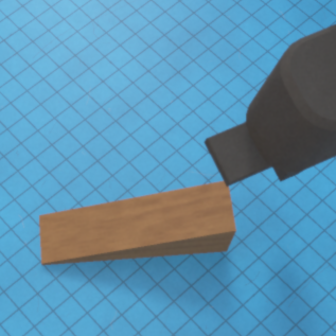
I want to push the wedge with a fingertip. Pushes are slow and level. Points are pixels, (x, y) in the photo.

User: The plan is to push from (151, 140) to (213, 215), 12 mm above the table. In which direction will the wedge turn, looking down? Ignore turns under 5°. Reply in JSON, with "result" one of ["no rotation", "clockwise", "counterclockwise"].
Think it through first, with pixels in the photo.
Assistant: In the photo, it goes mostly down.
The center of mass is at (158, 225).
The push's line passes right of the center of mass.
Pushing down, right of the center of mass, turns it clockwise.
Answer: {"result": "clockwise"}
